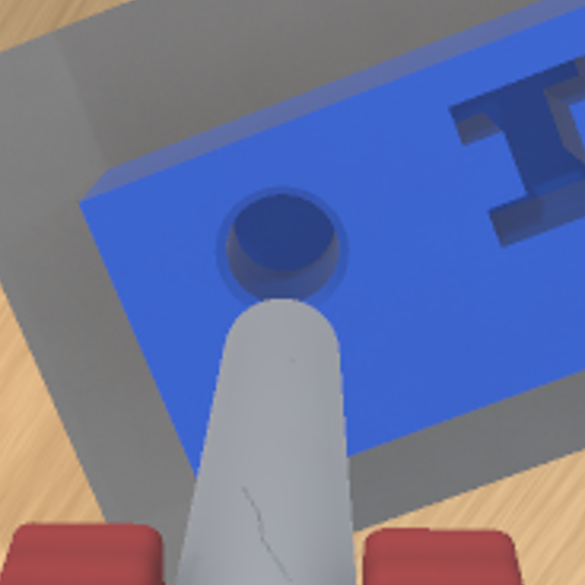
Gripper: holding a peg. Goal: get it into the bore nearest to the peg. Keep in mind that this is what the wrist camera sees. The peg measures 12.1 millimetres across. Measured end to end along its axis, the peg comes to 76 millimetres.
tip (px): (281, 354)
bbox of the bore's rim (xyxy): [225, 196, 338, 306]
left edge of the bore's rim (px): (225, 251)
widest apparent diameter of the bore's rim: 113 px
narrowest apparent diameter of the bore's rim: 109 px
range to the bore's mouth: 17.3 cm
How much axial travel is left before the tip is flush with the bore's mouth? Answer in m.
Unclear from nearly end-on: roughly 0.0340 to 0.0520 m. A look from the side would settle it.
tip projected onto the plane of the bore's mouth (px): (288, 251)
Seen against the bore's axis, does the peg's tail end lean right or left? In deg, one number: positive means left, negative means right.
0
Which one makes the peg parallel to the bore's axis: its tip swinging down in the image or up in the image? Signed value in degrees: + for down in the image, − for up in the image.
0
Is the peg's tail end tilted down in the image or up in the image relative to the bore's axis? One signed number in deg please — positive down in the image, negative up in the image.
0
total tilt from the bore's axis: 0°
